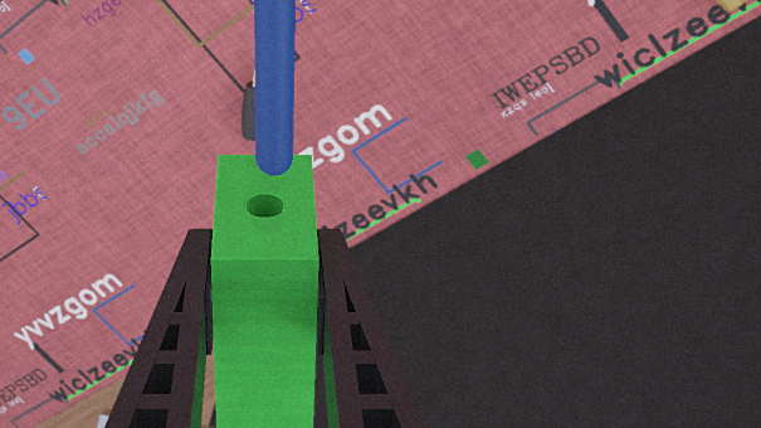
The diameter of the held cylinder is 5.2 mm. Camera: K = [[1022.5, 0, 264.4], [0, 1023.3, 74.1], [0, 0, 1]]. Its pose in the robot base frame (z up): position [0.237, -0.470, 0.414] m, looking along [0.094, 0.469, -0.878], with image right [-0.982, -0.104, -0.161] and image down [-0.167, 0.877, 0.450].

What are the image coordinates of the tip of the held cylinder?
x=274, y=171
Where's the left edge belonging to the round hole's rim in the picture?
x=245, y=203
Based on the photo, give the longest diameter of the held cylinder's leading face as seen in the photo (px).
17 px
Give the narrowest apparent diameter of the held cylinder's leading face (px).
11 px
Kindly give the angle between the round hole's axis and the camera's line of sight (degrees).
52°
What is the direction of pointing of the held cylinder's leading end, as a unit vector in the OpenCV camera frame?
[0.00, 0.84, 0.54]
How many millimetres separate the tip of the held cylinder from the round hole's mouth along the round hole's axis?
23.0 mm
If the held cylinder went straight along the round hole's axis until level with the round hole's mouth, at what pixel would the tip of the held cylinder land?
x=273, y=295
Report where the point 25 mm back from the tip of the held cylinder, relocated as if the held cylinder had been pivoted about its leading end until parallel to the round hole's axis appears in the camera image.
x=275, y=11
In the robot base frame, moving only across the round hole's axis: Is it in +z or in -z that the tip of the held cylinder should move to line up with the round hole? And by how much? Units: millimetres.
-z, 22.0 mm
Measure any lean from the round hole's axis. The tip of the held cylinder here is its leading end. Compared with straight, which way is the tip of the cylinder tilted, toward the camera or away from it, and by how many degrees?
Away from the camera, 2°
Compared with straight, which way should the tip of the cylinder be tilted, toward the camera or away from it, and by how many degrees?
Toward the camera, 2°
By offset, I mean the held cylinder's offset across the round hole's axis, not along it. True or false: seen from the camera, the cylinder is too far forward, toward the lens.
True
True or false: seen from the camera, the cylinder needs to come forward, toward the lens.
False
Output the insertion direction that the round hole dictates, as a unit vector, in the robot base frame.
[-0.10, 0.99, -0.06]
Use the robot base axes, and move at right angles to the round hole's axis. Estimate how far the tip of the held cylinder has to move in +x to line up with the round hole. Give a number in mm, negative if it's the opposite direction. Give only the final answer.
+5.0
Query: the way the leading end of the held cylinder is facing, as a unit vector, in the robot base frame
[-0.09, 0.99, -0.10]
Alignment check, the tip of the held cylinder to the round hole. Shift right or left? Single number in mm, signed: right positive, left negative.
-1.4
